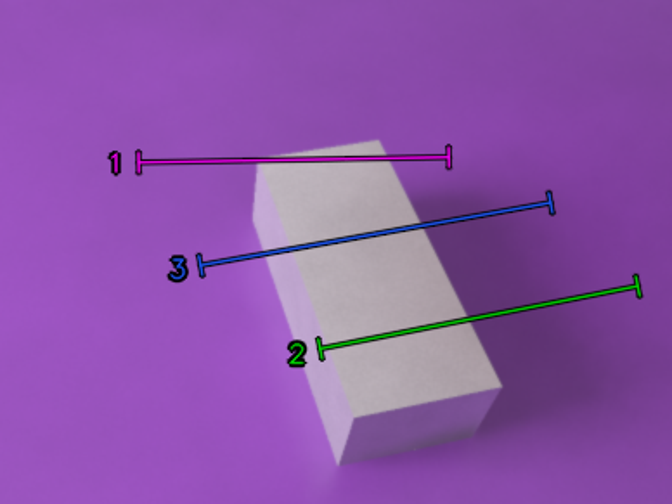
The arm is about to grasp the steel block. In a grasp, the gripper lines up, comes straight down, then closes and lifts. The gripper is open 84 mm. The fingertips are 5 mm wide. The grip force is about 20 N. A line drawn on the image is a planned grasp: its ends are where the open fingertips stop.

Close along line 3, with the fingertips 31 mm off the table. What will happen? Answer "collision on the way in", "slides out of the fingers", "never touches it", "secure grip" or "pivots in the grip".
never touches it
